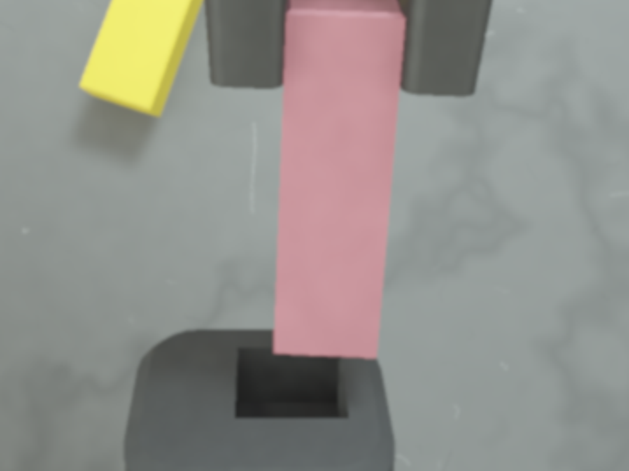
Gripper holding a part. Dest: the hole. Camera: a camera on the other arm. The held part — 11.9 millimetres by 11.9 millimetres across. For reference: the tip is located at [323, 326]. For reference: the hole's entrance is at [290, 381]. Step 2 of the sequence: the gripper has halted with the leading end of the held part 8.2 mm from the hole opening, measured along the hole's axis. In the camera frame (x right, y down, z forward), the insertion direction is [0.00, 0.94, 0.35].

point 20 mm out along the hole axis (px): [292, 242]
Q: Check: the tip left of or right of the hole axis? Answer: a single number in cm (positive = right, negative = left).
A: 0.4
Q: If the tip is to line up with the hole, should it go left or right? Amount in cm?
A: left, 0.4 cm
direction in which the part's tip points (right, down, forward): [-0.03, 0.93, 0.36]
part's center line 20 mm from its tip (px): [332, 181]
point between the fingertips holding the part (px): [339, 59]
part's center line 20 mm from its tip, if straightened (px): [327, 180]
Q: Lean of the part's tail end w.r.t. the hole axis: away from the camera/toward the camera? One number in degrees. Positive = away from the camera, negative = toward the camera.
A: 0
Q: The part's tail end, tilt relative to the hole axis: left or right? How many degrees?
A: right, 1°
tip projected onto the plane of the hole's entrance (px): [322, 381]
